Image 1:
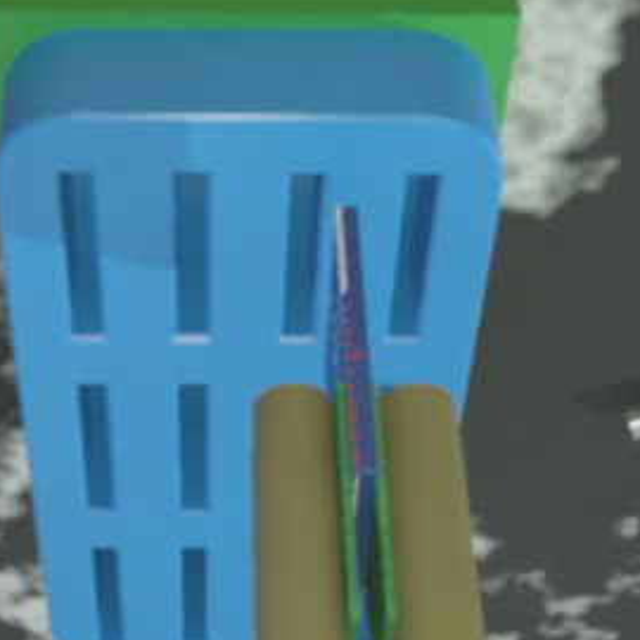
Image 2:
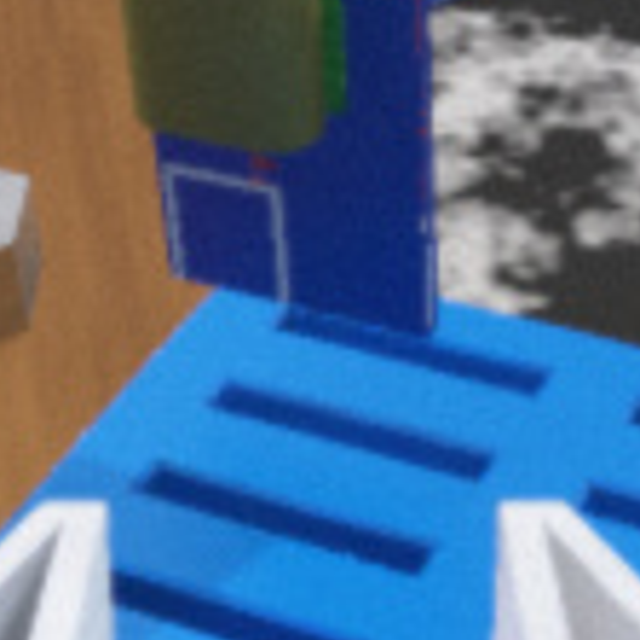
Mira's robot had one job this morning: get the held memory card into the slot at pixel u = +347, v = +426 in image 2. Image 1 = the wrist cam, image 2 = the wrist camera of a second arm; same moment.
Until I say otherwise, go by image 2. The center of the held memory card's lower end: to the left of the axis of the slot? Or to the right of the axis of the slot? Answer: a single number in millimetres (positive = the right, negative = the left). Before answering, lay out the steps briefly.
Leading end at [301, 301], slot at [347, 426]
Gap along the axis ≈ 9.1 mm
Pushed straight in, it lands at [308, 388]
Its miss has a component of 36.8 px to the left
Scale that way ≈ 11.78 px/mm
Offset = 36.8 / 11.78 = 3.1 mm
=> -3.1

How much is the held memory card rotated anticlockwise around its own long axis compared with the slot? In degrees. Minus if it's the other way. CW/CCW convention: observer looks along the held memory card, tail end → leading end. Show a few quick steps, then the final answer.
Across its leading end, its midline runs from [176, 271] to [433, 334]
Matched to the slot, that would run from [177, 271] to [433, 335]
So it's rolled about 0°
=> 0

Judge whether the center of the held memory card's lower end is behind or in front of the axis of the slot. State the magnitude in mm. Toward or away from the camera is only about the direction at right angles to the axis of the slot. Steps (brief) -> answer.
Image 2: leading end at [301, 301], slot at [347, 426]
Image 1: leading end at [340, 289], slot at [301, 262]
Let g be the gap along the axis, d the offset away from image 2's camera, and s the offset to the right in image 2
s ≈ -3.1 mm
In image 2 it looks 10.6 mm out along the axis: 0.77 g + 0.63 d + 0.01 s = 10.6
In image 1 it looks 3.8 mm across the axis (right is positive): 0.91 d + 0.42 s = 3.8
Solving: g = 9.2 mm, d = 5.6 mm
=> 5.6 mm behind

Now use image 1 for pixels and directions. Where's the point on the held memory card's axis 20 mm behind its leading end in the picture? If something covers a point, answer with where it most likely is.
[350, 445]

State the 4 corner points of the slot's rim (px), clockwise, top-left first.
[290, 176], [323, 176], [312, 339], [281, 339]

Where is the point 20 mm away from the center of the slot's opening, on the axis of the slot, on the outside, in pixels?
[308, 406]

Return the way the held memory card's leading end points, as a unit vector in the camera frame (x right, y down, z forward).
[0.00, -0.74, 0.68]

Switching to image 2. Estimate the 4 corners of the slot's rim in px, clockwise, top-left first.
[225, 379], [495, 453], [478, 478], [206, 402]

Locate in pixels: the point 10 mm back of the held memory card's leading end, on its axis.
[293, 200]

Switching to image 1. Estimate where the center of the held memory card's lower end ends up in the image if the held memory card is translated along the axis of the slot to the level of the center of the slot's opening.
[335, 226]

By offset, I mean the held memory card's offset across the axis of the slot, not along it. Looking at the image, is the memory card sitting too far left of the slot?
No

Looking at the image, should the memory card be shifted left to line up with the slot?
Yes
